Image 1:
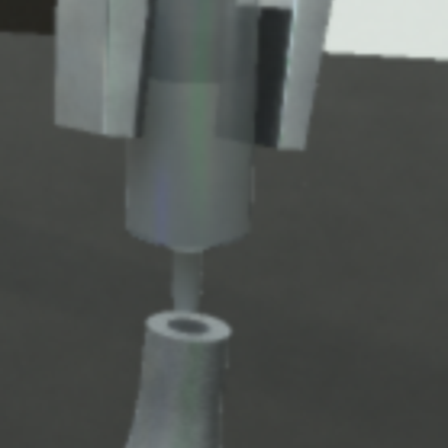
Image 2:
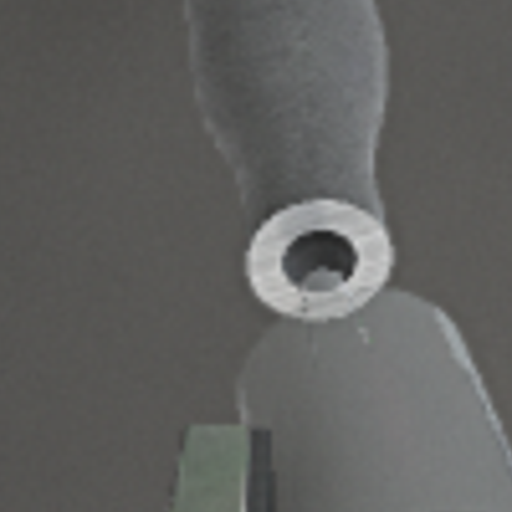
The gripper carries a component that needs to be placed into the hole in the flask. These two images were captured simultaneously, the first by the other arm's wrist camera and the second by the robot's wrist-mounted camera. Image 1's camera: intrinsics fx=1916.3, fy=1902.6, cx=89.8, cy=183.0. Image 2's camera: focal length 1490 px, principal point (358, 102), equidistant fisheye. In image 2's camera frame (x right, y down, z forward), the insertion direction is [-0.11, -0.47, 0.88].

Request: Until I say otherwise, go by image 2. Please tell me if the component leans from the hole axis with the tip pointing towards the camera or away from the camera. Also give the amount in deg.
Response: Towards, 1°
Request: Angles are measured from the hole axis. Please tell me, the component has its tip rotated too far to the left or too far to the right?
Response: Too far to the left.
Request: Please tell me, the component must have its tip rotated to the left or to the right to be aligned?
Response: To the right.
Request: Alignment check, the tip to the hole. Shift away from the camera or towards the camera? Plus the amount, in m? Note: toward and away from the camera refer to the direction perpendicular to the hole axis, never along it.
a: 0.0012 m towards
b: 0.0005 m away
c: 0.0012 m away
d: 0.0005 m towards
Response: a
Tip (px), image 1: (186, 310)
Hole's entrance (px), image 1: (188, 326)
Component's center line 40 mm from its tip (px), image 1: (193, 32)
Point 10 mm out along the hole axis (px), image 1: (196, 258)
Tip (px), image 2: (321, 287)
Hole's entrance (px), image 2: (319, 261)
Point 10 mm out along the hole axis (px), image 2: (331, 335)
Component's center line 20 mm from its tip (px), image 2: (375, 449)
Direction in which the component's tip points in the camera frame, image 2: [-0.21, -0.46, 0.86]
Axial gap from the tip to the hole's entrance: 0.0020 m
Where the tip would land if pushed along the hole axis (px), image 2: (319, 273)
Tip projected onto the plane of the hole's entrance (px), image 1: (184, 323)
